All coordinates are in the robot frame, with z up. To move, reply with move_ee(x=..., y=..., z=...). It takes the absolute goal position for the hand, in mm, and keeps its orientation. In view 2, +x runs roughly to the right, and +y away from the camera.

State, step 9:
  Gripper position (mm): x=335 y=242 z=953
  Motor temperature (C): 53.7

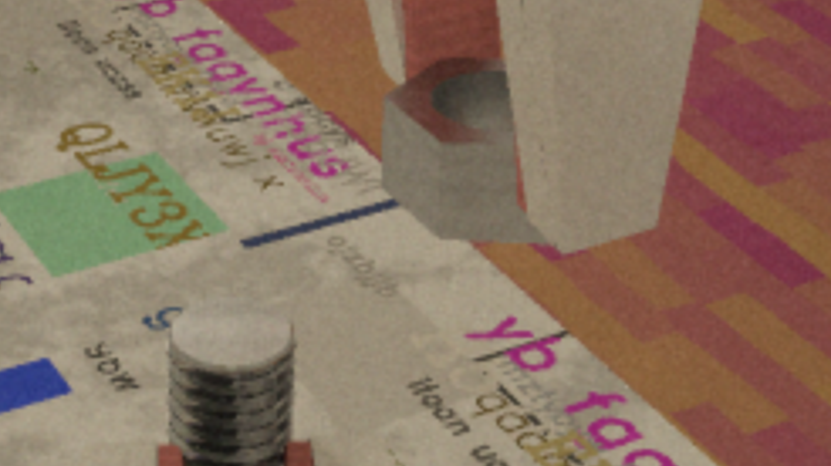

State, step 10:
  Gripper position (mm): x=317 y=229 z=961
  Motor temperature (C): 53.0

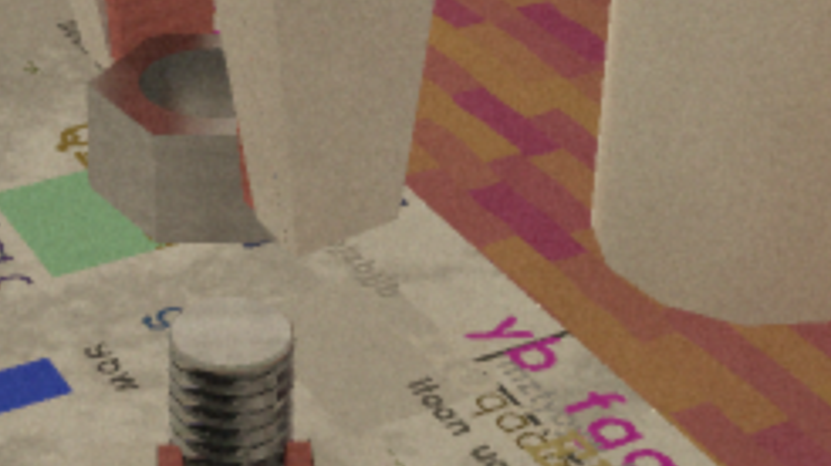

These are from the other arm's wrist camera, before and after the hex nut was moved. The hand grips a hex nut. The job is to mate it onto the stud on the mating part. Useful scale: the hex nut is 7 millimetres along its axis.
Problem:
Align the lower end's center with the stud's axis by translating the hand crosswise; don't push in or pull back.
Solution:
move_ee(x=318, y=231, z=961)
